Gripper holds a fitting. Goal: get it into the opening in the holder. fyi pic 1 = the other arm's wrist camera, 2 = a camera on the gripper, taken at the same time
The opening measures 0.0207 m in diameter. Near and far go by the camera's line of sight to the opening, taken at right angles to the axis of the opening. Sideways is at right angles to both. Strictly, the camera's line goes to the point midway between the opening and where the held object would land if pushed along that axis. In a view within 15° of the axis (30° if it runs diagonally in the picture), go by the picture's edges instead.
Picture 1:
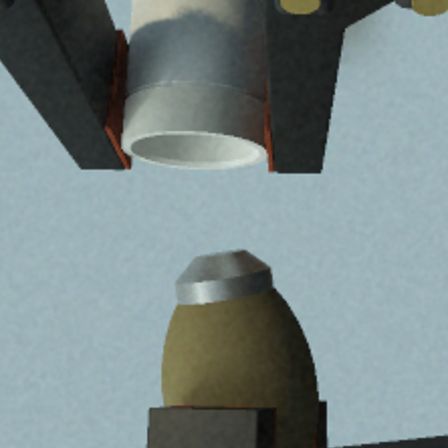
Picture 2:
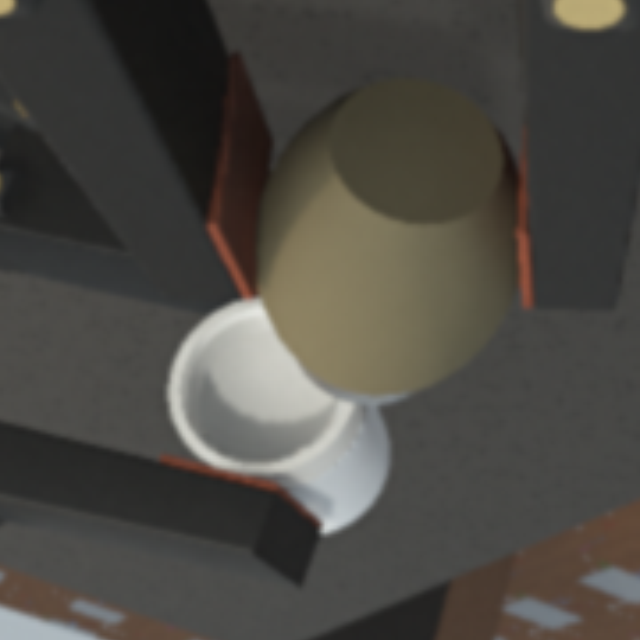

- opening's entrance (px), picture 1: (195,152)
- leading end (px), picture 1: (219,253)
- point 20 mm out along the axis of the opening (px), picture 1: (189,266)
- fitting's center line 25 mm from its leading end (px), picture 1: (240,385)
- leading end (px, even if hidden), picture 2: (362,350)
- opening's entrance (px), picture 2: (263,384)
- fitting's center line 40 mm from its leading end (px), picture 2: (410,173)
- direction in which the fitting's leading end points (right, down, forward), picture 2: [-0.23, 0.44, 0.87]
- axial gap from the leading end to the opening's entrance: 16 mm
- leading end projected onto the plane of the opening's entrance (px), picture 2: (378,390)
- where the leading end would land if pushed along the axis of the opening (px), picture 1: (223,173)
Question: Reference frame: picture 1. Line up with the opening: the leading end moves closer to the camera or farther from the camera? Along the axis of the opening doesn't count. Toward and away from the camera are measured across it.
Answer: closer
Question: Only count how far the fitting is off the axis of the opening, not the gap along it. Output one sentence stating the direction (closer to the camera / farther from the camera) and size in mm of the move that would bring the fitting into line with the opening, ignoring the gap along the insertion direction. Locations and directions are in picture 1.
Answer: Move it 15 mm closer to the camera.
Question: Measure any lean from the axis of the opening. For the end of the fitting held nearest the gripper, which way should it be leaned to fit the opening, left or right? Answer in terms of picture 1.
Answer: left
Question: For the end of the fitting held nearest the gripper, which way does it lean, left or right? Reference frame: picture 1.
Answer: right
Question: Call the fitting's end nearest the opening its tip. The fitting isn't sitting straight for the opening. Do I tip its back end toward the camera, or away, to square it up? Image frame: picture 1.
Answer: Toward
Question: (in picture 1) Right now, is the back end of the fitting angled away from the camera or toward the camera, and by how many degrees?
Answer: Away from the camera, 11 degrees
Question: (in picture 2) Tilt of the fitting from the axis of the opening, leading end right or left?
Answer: left
